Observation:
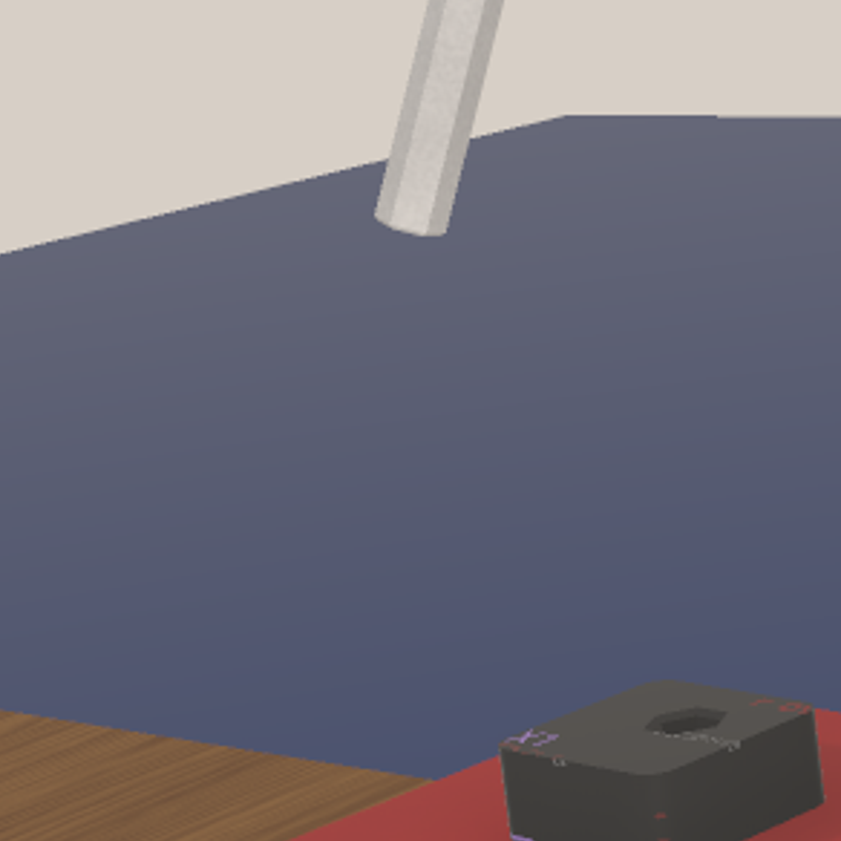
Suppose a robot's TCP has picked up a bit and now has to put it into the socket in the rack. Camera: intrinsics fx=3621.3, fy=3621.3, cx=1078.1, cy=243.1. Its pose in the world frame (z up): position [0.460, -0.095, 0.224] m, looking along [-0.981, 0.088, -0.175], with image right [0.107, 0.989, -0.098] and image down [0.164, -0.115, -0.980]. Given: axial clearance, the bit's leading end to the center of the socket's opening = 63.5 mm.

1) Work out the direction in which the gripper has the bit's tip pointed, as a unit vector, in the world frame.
[0.02, -0.36, -0.93]

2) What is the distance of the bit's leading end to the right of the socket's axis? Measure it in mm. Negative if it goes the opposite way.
-24.6
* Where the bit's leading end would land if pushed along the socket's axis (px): (479, 756)

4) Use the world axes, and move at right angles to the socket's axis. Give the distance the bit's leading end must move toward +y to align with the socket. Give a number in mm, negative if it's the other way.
24.4

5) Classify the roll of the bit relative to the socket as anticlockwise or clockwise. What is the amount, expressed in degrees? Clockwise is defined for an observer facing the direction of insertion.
Clockwise, 14 degrees

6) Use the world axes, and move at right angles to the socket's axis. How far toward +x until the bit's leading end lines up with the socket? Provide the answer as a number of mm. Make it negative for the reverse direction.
-3.7
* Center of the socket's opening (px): (685, 721)
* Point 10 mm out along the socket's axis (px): (676, 640)

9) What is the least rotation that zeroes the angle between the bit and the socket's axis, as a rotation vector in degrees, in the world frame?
[21, 1, 0]

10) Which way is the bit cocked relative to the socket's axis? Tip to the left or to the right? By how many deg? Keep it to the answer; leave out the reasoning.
Left, 21 degrees

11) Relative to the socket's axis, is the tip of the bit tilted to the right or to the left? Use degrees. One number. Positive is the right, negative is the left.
-21
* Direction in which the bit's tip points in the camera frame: [-0.26, 0.96, 0.12]
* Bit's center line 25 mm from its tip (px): (461, 18)
